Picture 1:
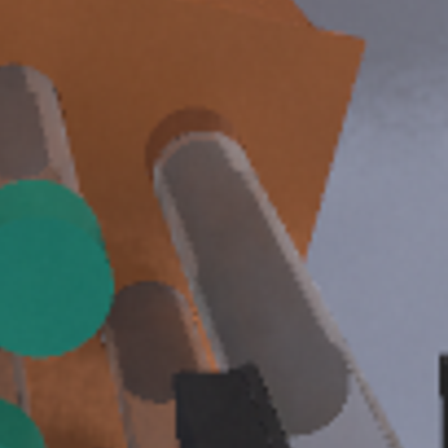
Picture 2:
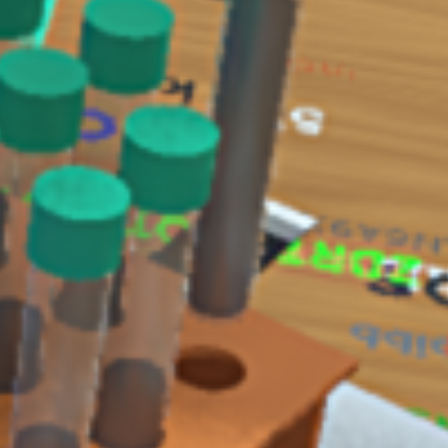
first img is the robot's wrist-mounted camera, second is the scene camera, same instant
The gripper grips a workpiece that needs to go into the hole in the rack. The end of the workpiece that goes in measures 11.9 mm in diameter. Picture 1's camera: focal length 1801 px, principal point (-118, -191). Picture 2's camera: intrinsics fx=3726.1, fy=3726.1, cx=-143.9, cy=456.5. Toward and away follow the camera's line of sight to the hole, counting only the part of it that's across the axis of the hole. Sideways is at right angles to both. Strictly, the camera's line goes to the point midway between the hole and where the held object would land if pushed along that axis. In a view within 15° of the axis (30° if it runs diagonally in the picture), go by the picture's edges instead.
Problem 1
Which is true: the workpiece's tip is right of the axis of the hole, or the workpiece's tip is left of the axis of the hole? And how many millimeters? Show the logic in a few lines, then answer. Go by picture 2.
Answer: Tip at (214, 305), hole at (207, 368)
Gap along the axis ≈ 11.4 mm
Pushed straight in, it lands at (205, 362)
Its miss has a component of 3.1 px left
Scale that way ≈ 6.15 px/mm
Offset = 3.1 / 6.15 = 0.5 mm
=> 0.5 mm left

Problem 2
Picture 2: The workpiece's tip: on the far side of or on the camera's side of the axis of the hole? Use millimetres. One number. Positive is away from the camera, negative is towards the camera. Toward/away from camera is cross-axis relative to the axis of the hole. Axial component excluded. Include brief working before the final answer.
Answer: Picture 2: tip at (214, 305), hole at (207, 368)
Picture 1: tip at (201, 175), hole at (194, 155)
Let g be the gap along the axis, d the offset away from picture 2's camera, and s the offset to the right in picture 2
s ≈ -0.5 mm
In picture 2 it looks 10.1 mm out along the axis: 0.82 g + 0.57 d = 10.1
In picture 1 it looks 2.5 mm out along the axis: 0.34 g - 0.93 d + 0.16 s = 2.5
Solving: g = 11.4 mm, d = 1.4 mm
=> +1.4

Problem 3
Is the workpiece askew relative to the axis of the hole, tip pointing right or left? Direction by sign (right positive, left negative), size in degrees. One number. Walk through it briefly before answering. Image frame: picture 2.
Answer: Tip at (214, 305)
50 mm back along its center line: (258, 39)
If it were straight, that would be at (258, 39)
The difference has a component of 0.0 px left
At about 6.54 px/mm, that's 0.0 / 6.54 = 0.0 mm
Its tail end leans asin(0.0 / 50) = 0° that way
=> 0
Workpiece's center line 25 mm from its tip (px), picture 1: (235, 252)
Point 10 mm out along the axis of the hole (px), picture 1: (206, 181)
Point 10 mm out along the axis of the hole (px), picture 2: (215, 318)
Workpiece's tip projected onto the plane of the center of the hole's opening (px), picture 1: (187, 146)
